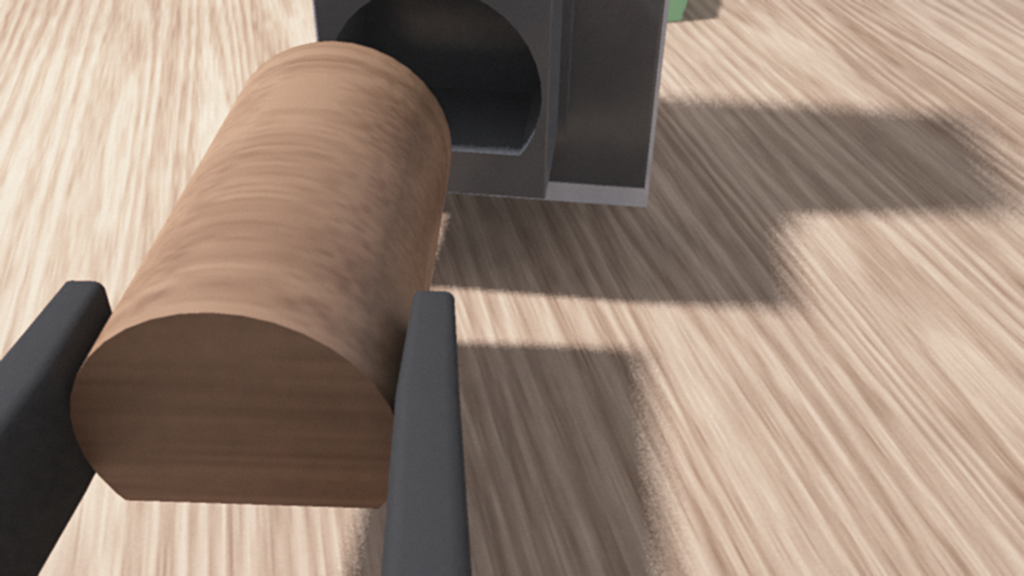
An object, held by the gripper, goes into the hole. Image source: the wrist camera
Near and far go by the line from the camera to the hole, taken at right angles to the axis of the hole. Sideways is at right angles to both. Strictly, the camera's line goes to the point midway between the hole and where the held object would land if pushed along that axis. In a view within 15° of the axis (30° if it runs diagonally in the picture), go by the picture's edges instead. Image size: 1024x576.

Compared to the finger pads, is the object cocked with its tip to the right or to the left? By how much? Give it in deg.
0°
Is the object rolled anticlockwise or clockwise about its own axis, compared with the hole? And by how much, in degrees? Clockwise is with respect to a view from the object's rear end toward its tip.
0°
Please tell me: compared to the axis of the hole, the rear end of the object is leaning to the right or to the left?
right
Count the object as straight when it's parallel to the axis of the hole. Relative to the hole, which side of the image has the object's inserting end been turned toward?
Left
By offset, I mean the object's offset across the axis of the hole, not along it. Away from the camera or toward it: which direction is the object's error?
Away from the camera.
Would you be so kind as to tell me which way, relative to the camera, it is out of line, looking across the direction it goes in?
Away from the camera
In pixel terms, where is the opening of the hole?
[434, 92]
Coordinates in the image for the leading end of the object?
[342, 145]
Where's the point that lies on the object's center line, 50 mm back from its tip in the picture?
[285, 308]
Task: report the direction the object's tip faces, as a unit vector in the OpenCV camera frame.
[0.03, -0.60, 0.80]
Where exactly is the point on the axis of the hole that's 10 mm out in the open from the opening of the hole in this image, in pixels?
[424, 115]
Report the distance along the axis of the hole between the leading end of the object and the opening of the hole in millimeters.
18 mm
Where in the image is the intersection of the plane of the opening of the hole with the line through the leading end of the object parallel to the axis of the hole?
[365, 103]
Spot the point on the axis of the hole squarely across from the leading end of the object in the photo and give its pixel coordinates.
[416, 134]
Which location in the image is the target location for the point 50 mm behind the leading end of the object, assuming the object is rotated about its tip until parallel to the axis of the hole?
[255, 306]
